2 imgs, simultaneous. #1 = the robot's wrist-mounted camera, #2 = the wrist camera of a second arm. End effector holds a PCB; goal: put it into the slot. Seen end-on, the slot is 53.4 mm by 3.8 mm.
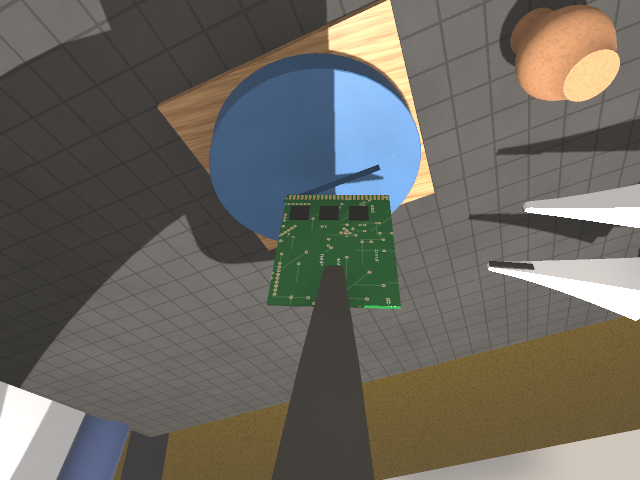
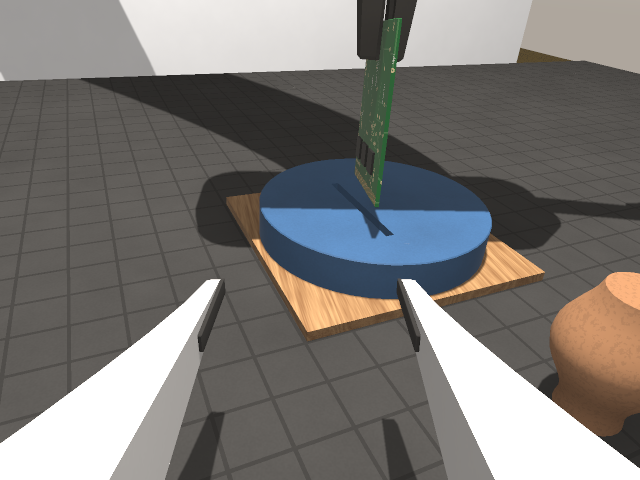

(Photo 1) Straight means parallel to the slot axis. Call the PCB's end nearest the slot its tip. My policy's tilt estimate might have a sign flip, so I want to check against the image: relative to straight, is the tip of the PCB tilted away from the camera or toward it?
The tip is tilted away from the camera.

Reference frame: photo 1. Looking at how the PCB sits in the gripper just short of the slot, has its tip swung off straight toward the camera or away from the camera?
Its tip has swung 3° away from the camera.

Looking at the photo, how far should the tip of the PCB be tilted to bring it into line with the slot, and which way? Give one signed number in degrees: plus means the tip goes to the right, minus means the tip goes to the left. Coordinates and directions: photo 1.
-8°

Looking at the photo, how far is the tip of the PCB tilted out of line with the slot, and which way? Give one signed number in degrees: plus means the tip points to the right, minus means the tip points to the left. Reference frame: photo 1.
8°

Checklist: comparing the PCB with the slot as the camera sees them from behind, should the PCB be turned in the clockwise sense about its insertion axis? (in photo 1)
No

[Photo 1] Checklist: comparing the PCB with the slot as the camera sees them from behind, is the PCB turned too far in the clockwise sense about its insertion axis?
Yes
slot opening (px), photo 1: (330, 185)
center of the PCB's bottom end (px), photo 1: (337, 195)
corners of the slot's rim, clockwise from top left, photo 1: (282, 200), (378, 164), (380, 169), (285, 205)
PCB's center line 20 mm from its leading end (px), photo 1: (336, 222)
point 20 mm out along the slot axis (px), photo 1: (335, 211)
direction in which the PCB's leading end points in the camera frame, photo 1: [0.06, -0.71, 0.70]
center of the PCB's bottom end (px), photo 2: (365, 188)
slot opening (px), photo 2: (359, 207)
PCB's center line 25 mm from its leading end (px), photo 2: (371, 131)
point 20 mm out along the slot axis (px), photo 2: (364, 165)
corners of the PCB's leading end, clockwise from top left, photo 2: (354, 174), (357, 174), (378, 207), (374, 207)
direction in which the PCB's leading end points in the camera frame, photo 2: [-0.07, 0.92, 0.38]
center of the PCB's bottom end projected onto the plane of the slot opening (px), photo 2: (362, 209)
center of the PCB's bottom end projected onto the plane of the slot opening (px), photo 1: (335, 183)
